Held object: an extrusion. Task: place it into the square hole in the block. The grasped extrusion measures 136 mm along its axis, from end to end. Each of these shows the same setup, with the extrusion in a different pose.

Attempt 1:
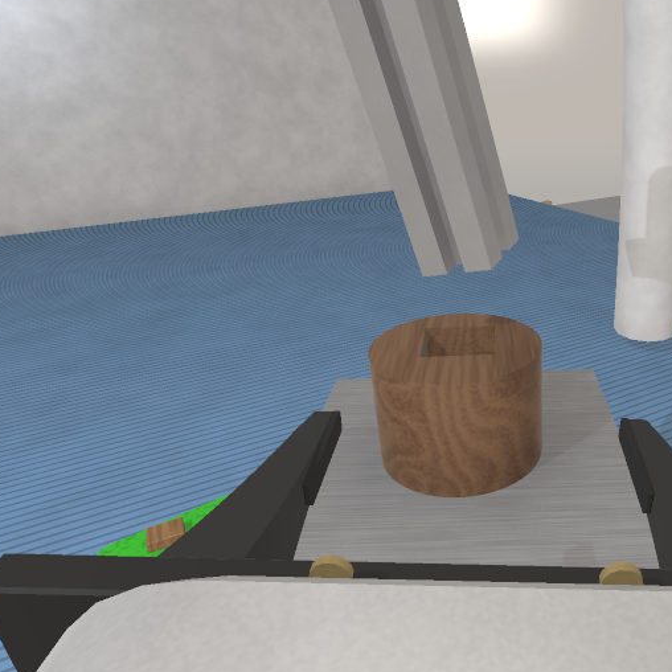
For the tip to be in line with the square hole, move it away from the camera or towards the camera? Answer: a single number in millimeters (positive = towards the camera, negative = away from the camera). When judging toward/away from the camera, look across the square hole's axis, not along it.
3

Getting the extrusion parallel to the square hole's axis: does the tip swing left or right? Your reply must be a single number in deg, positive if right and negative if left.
-13.3

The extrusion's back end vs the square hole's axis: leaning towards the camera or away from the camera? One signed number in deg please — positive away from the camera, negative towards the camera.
-2.7

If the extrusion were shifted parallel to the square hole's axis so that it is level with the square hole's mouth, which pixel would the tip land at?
(475, 336)

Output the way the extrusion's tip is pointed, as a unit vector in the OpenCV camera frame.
[0.26, 0.86, 0.43]

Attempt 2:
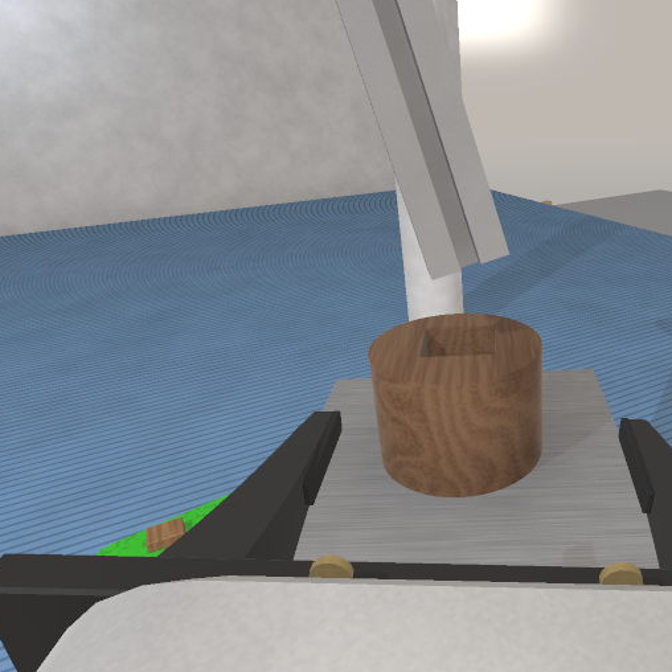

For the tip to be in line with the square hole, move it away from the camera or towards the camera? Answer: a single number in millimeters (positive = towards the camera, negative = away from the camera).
-2

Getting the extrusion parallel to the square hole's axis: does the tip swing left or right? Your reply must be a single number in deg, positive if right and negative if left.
-14.9

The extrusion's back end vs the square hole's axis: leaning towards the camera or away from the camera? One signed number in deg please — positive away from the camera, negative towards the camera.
8.9

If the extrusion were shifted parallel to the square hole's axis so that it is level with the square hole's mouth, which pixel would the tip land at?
(470, 341)

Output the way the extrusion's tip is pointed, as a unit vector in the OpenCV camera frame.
[0.30, 0.92, 0.25]

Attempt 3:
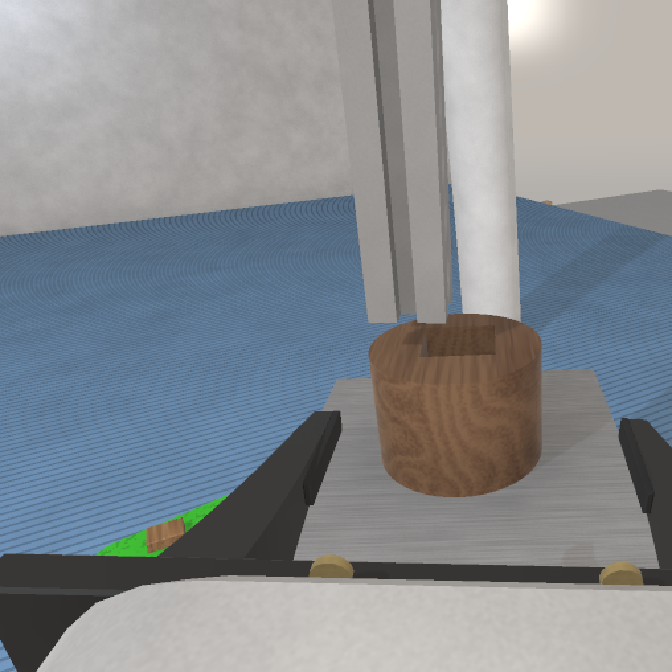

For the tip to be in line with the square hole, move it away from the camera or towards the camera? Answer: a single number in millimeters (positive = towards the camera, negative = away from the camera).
3

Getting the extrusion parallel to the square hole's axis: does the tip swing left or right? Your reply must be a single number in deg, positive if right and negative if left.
1.0

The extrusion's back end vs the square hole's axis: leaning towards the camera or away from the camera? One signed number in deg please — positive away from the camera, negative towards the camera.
-3.3

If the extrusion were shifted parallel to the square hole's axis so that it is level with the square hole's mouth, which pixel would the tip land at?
(416, 340)

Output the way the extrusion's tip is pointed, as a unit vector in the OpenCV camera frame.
[0.01, 0.90, 0.44]

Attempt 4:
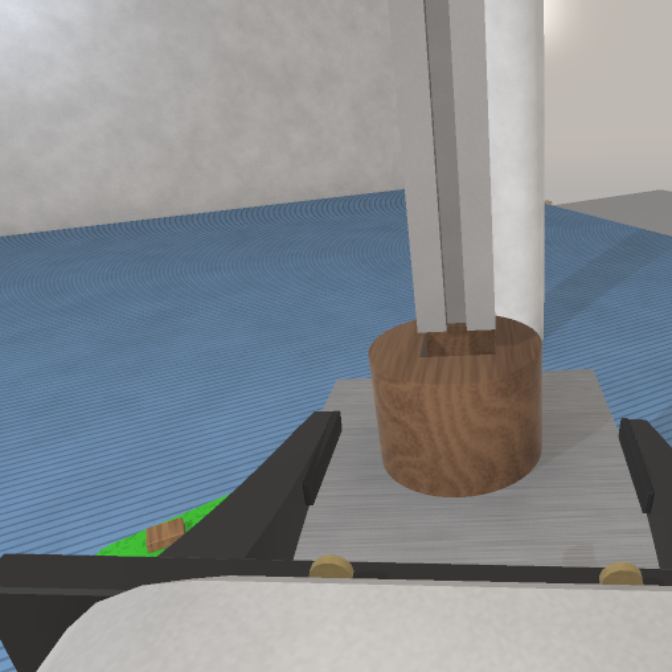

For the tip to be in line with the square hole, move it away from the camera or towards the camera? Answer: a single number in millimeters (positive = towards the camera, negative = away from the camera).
0

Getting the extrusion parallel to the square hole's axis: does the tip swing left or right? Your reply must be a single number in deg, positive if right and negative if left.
0.0

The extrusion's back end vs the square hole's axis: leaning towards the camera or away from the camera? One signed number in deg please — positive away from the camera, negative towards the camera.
0.0

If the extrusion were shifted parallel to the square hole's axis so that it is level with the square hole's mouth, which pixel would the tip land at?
(459, 340)

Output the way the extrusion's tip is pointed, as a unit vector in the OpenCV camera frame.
[0.04, 0.92, 0.39]
